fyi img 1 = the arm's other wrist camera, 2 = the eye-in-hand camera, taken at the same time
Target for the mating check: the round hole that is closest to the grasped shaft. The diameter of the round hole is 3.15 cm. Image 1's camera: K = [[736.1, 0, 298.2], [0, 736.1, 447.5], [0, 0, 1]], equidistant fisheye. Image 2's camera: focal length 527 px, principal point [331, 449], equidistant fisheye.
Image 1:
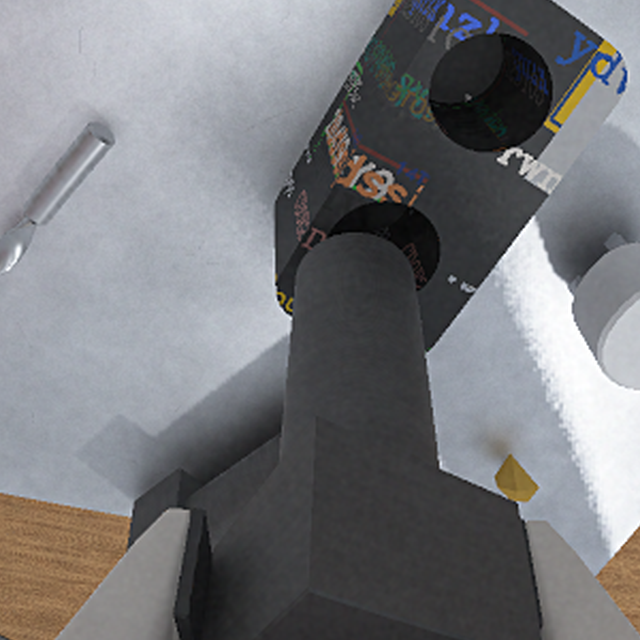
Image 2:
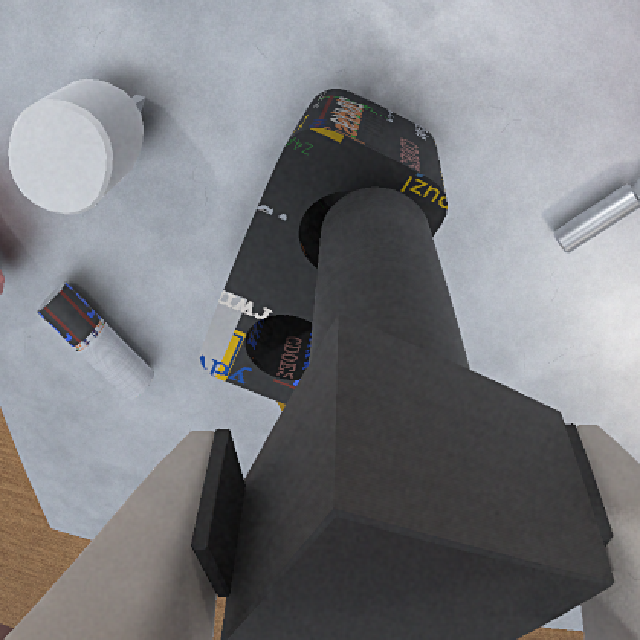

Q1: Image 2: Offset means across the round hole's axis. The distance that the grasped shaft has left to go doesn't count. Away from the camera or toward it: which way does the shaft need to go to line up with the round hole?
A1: away
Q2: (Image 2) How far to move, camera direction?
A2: 6 mm away from the camera.
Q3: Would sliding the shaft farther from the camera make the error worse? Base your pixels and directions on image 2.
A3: No
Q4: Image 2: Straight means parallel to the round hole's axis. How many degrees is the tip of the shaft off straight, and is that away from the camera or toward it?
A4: 3°, away from the camera
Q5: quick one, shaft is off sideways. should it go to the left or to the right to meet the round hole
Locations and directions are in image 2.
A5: to the left
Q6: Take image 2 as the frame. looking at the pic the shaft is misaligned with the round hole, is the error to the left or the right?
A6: to the right
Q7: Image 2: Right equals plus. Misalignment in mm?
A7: 7 mm
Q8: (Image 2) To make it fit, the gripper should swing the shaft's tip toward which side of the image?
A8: Right
